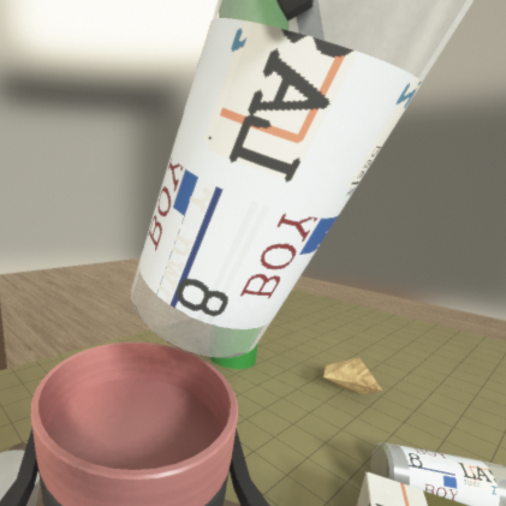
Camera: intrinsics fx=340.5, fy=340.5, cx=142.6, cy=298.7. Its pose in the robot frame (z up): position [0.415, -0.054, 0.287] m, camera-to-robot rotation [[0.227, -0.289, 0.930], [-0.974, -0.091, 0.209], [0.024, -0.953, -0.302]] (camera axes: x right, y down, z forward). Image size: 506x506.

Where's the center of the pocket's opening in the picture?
(135, 390)

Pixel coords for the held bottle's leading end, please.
(193, 313)

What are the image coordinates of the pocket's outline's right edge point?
(229, 397)

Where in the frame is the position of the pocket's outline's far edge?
(143, 344)

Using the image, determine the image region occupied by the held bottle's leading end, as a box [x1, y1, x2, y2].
[137, 279, 248, 356]

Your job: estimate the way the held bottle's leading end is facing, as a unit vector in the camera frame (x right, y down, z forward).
[-0.26, 0.78, 0.57]

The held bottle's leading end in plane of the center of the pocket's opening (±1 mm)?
no

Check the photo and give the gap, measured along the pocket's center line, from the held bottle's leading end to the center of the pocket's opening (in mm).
11.3 mm

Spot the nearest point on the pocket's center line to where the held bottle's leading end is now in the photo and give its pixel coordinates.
(135, 346)

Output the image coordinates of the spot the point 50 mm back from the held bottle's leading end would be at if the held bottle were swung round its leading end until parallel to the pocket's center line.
(211, 85)

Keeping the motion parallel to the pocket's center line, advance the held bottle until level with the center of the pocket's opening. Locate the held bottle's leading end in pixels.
(190, 351)

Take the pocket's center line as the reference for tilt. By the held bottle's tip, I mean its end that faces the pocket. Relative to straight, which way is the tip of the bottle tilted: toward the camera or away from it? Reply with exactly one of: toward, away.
away

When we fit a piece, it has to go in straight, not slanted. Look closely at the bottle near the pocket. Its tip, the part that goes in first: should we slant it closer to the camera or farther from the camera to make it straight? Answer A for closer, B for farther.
A

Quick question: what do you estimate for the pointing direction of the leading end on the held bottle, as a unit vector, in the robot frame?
[0.24, 0.30, -0.92]

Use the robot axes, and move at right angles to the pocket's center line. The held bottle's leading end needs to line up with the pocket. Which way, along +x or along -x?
-x

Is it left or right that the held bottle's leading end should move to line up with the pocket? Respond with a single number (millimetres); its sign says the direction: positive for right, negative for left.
-12.8

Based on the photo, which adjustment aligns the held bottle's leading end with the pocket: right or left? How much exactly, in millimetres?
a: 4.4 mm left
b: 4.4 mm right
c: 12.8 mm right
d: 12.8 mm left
d

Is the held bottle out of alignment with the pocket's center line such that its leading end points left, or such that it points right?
left

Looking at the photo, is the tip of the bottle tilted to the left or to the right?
To the left.

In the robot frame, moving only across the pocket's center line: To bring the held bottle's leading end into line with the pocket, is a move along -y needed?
no

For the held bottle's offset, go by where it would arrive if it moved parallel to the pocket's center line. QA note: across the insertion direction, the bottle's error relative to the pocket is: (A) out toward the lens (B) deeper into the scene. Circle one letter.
B

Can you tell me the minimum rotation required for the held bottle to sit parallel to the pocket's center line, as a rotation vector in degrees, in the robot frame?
[-17, 9, -1]

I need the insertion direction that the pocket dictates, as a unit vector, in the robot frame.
[0.09, 0.01, -1.00]
